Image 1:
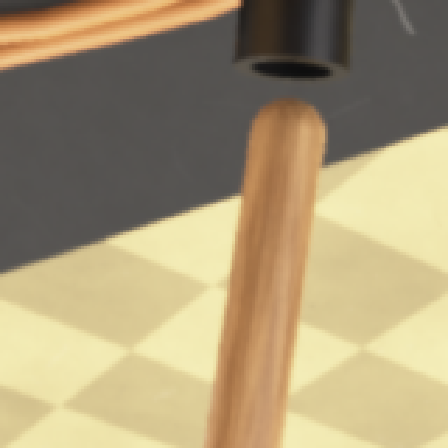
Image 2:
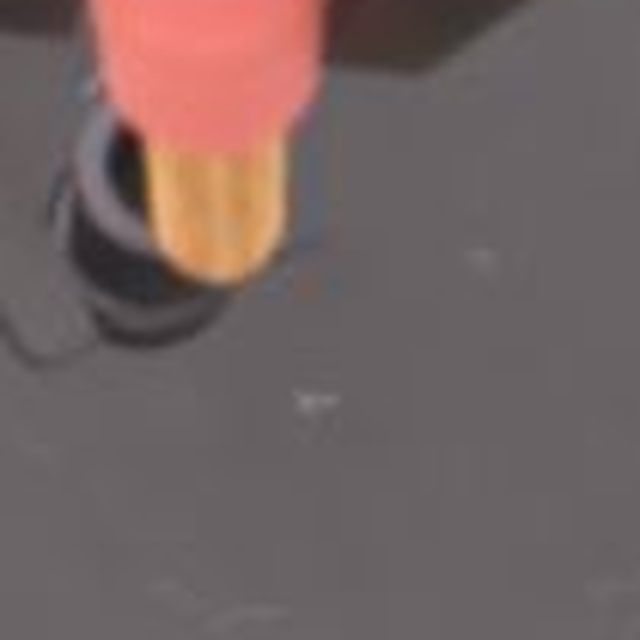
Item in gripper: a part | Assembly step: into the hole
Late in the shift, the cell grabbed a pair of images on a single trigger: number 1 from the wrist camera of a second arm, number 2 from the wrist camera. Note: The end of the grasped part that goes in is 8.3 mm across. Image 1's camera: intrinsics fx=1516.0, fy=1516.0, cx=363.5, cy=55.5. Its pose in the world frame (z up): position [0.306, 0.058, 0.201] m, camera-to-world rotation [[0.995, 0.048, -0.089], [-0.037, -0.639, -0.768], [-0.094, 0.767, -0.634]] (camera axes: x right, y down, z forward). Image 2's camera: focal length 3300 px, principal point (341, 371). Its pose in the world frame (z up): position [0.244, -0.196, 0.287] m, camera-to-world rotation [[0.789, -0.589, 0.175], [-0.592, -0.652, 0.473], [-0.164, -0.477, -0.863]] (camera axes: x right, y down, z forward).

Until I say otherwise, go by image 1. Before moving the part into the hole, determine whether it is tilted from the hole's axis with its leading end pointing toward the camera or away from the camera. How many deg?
Away, 3°
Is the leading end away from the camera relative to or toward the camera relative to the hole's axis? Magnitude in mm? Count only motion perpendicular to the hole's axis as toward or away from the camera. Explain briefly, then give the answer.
Image 1: leading end at (293, 100), hole at (291, 70)
Image 2: leading end at (219, 232), hole at (168, 164)
Let g be the gap along the axis, d the offset away from image 1's camera, and s the offset to the right in image 1
s ≈ 0.4 mm
In image 1 it looks 3.4 mm out along the axis: 0.97 g + 0.22 d = 3.4
In image 2 it looks -3.4 mm out along the axis: 0.22 g - 0.68 d + 0.7 s = -3.4
Solving: g = 2.1 mm, d = 6.1 mm
=> Away, 6.1 mm
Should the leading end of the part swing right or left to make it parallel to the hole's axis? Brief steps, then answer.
Leading end at (293, 100)
30 mm back along its center line: (254, 366)
If it were straight, that would be at (273, 369)
The difference has a component of 19.0 px left
At about 9.26 px/mm, that's 19.0 / 9.26 = 2.1 mm
Its tail end leans asin(2.1 / 30) = 4° that way, so its leading end points right
=> Left
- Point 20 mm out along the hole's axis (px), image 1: (278, 252)
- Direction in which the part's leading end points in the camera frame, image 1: [0.12, -0.95, 0.30]
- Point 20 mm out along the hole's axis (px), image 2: (189, 97)
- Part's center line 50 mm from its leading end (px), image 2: (211, 37)
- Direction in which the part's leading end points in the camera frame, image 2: [-0.03, 0.17, 0.99]
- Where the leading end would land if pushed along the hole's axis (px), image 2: (216, 238)
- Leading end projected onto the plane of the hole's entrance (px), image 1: (294, 82)
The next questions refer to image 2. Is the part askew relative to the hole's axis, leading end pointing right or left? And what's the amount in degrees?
Right, 5°
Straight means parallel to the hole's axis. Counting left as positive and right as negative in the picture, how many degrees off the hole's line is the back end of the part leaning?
5°
